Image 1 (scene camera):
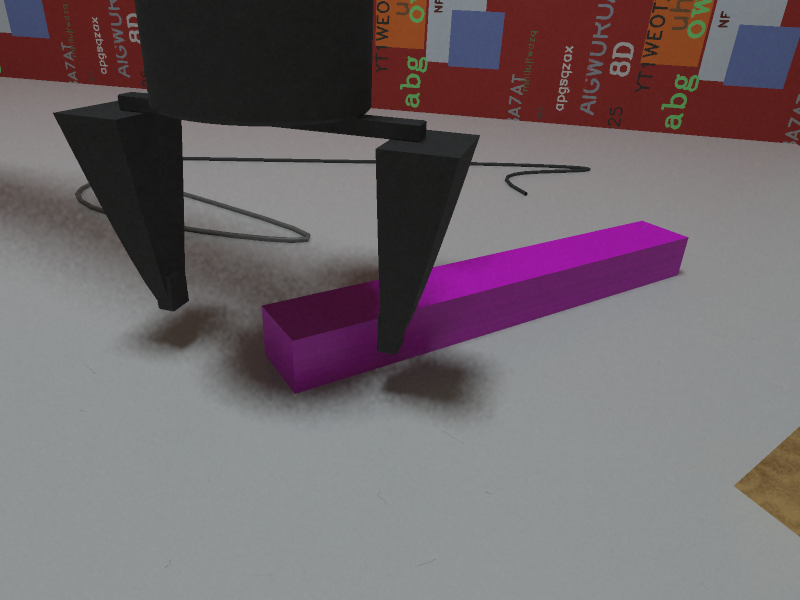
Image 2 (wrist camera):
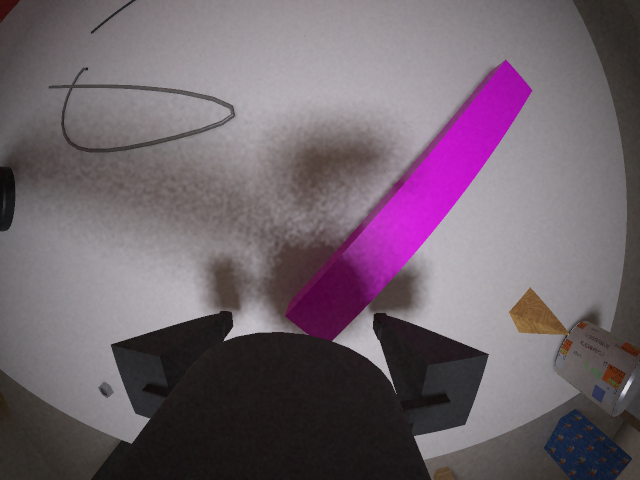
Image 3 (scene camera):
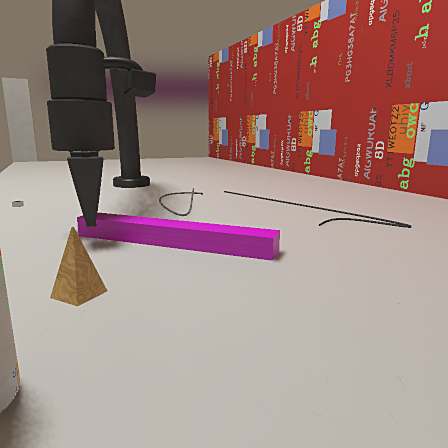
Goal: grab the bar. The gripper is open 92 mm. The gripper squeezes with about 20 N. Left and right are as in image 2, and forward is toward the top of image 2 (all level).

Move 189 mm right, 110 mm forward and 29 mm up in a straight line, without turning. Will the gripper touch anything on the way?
No
